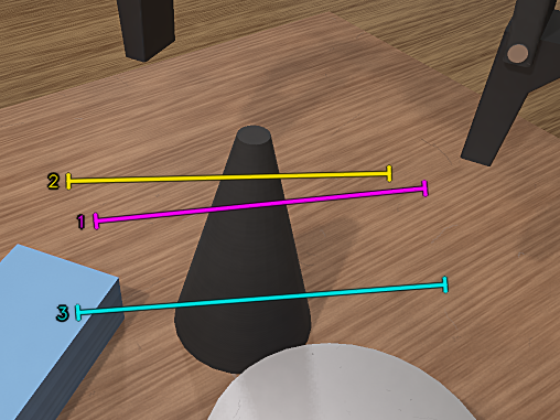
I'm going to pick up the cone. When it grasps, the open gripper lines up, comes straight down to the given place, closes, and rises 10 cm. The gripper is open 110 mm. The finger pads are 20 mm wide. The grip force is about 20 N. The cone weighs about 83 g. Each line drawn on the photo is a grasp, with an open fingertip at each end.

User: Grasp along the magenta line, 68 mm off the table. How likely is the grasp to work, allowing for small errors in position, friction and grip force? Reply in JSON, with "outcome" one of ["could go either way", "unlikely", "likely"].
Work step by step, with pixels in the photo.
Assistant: Open fingertips: (96, 221) and (424, 188)
Way in: clear.
The fingers overlap it by 21 mm from their tips.
Width at the pads: 21 mm
Once gripped, the pads press on it about 15° from head-on.
Weight: about 83 g
Center of mass: (245, 271), 5 mm horizontally from the middle of where it's gripped
The pads can hold that.
Answer: {"outcome": "likely"}
